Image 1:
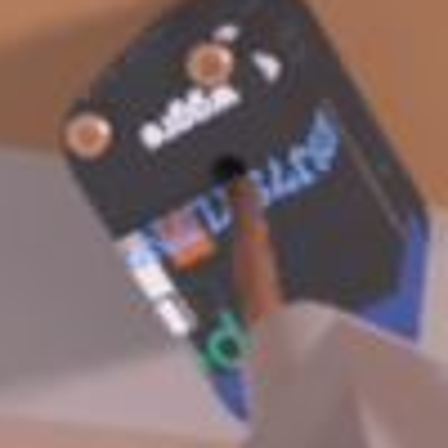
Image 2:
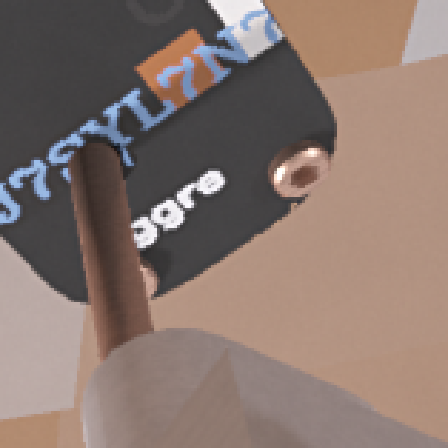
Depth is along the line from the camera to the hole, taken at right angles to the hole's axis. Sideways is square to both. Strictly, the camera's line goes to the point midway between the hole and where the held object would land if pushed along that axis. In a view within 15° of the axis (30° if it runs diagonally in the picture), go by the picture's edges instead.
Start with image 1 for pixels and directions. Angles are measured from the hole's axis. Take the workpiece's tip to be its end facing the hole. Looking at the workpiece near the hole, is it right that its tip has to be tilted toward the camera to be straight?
No

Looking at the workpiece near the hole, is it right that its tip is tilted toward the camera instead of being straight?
Yes

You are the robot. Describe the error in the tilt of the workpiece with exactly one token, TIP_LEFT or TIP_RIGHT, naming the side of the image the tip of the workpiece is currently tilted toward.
TIP_LEFT

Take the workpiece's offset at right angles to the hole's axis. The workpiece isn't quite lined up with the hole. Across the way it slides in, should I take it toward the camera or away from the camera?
toward

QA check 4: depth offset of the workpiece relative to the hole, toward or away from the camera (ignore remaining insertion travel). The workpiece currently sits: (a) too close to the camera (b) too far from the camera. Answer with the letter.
b

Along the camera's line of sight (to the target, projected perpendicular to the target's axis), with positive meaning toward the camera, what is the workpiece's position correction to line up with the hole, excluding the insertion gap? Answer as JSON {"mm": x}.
{"mm": 0.8}

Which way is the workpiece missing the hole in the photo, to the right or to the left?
It's missing it to the right.

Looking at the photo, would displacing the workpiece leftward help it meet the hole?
Yes

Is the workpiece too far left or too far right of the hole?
right
